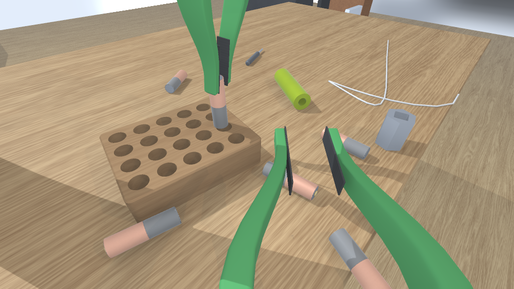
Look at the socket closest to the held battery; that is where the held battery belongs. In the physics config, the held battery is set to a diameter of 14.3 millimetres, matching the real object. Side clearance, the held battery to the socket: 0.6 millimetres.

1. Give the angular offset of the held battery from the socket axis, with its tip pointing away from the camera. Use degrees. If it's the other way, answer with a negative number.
1
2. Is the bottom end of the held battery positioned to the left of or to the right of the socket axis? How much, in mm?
left, 2.8 mm
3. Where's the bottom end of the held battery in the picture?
[220, 124]
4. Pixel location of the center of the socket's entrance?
[224, 126]
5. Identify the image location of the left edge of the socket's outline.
[216, 127]
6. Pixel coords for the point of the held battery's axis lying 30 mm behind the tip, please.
[217, 98]
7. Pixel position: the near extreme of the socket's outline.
[224, 131]
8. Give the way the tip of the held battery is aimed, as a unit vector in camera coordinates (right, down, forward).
[0.00, 0.74, 0.67]
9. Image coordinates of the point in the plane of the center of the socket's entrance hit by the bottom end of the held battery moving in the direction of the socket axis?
[220, 124]
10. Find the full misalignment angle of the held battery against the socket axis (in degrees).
1°
